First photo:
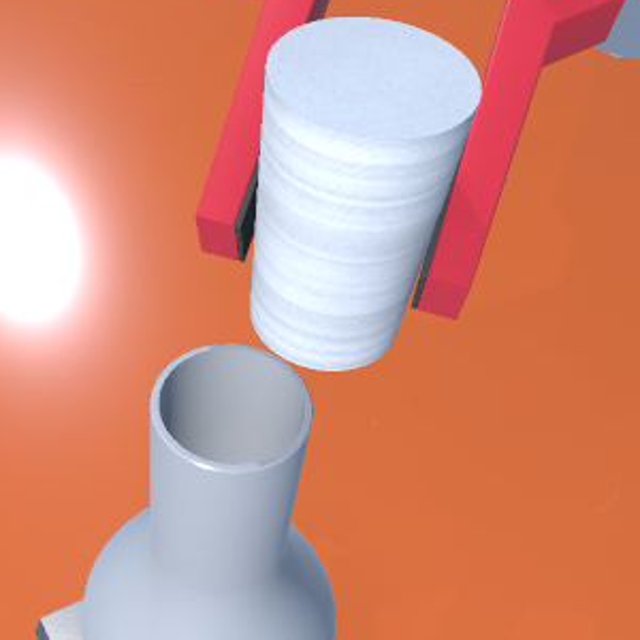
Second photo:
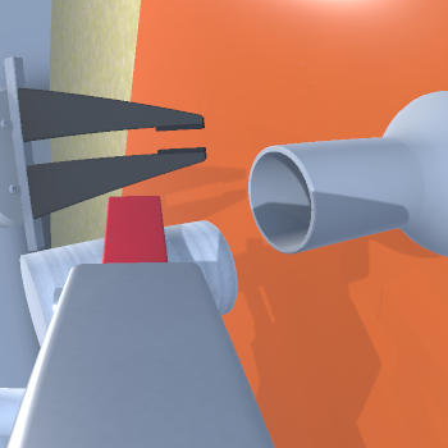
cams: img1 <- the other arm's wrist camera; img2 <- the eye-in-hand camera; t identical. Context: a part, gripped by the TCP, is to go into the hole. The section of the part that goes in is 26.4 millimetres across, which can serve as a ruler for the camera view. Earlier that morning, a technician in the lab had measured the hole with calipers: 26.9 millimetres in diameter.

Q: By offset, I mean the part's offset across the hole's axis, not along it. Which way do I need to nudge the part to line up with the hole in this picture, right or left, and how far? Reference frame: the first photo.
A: Left, 13.3 mm

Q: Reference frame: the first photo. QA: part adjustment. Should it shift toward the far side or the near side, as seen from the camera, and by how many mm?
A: Near side, 3.4 mm

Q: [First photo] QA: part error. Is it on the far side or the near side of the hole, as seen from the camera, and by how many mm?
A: Far side, 3.4 mm
